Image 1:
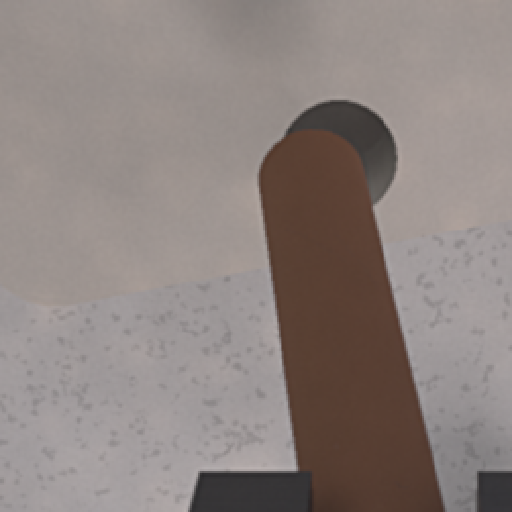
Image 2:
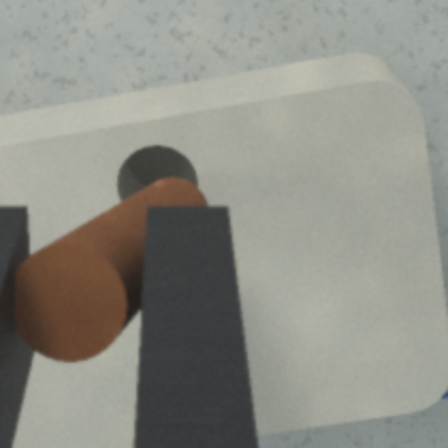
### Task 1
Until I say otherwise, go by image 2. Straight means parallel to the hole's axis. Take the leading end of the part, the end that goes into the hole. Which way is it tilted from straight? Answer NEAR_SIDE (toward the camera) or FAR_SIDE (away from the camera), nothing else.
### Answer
FAR_SIDE
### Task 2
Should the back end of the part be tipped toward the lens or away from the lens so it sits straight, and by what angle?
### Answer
Away from the lens, 10°
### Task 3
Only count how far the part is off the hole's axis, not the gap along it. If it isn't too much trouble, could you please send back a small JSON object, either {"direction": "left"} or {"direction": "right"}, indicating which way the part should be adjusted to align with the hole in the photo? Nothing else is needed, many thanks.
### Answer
{"direction": "left"}
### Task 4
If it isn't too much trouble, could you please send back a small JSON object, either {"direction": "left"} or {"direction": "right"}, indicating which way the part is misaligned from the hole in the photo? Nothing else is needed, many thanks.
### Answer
{"direction": "right"}
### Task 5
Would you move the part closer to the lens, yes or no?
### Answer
Yes
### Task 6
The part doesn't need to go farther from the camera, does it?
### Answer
No, it doesn't.
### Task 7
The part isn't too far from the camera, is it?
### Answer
Yes, it is.
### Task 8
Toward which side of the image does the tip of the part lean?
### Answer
Right
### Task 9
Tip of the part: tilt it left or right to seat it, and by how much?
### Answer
Left by 7°
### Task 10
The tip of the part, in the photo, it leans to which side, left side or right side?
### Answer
right
